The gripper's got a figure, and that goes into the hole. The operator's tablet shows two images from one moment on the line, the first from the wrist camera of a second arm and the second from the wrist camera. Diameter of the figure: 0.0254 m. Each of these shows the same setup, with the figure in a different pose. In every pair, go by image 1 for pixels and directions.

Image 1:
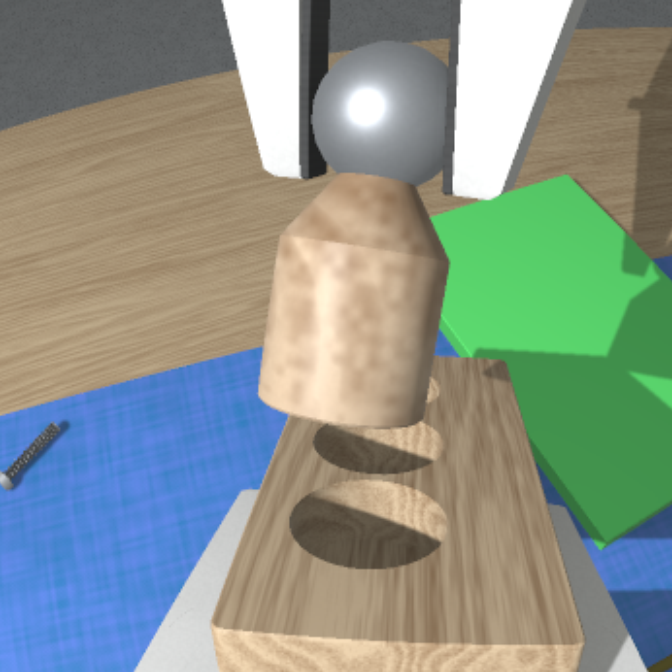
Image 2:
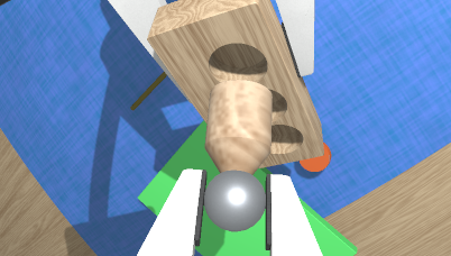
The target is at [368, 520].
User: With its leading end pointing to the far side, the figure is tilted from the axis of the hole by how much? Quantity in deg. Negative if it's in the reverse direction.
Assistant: -12.5
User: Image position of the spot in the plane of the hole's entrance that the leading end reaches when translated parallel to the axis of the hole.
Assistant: [340, 531]

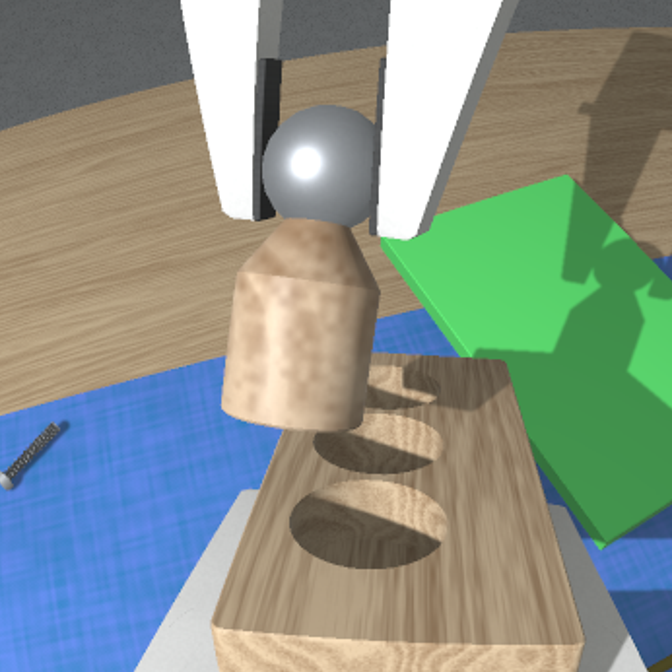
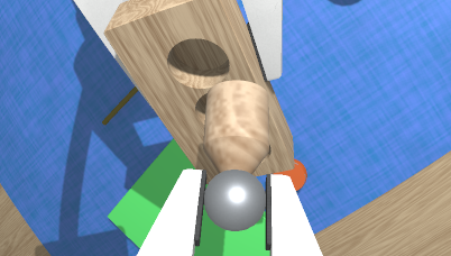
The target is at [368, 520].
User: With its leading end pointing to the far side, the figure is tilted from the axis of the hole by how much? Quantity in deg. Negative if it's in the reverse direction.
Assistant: -15.7
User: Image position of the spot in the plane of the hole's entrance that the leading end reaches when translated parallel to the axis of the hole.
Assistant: [293, 481]

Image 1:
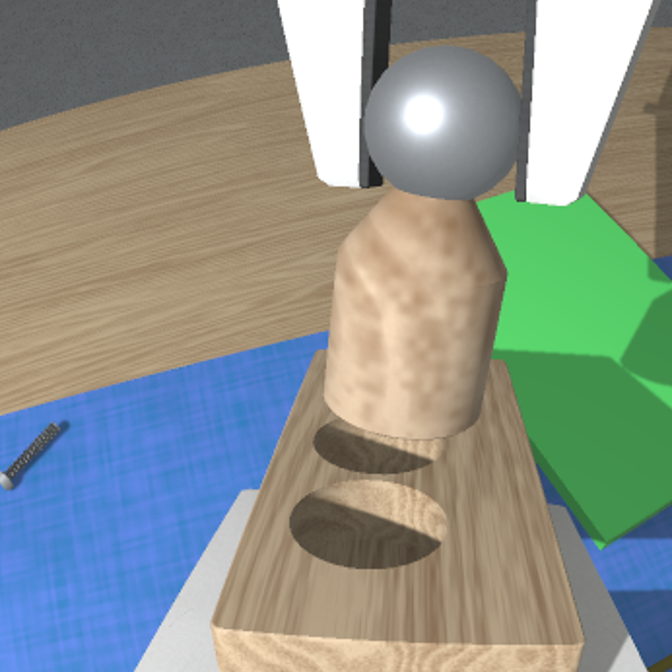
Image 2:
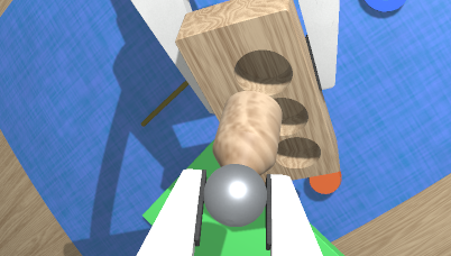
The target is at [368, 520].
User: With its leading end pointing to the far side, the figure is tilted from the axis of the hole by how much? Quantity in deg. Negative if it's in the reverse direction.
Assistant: 2.9
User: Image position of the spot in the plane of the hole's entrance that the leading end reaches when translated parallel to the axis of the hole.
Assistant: [397, 512]

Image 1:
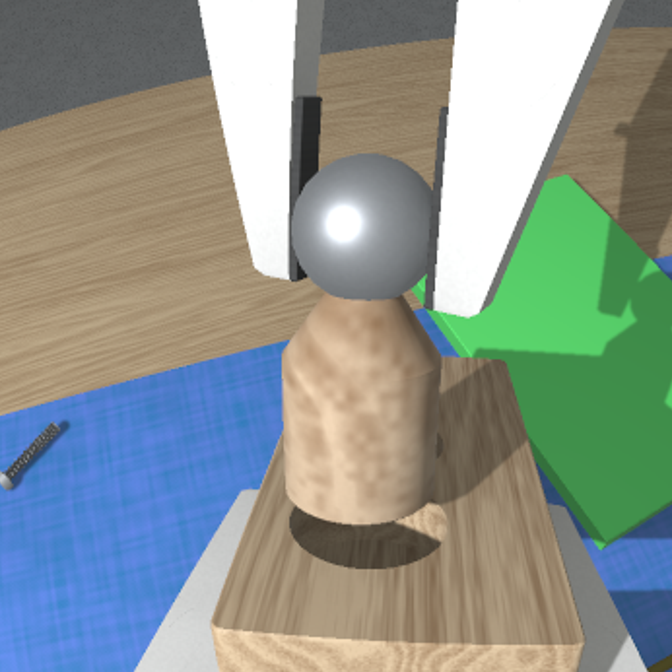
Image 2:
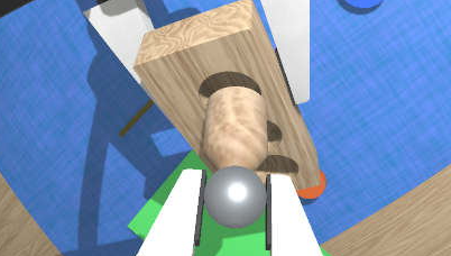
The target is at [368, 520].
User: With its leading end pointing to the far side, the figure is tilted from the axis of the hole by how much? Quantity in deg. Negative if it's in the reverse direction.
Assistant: -2.3
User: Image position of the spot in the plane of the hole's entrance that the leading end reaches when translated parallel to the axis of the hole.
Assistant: [359, 510]
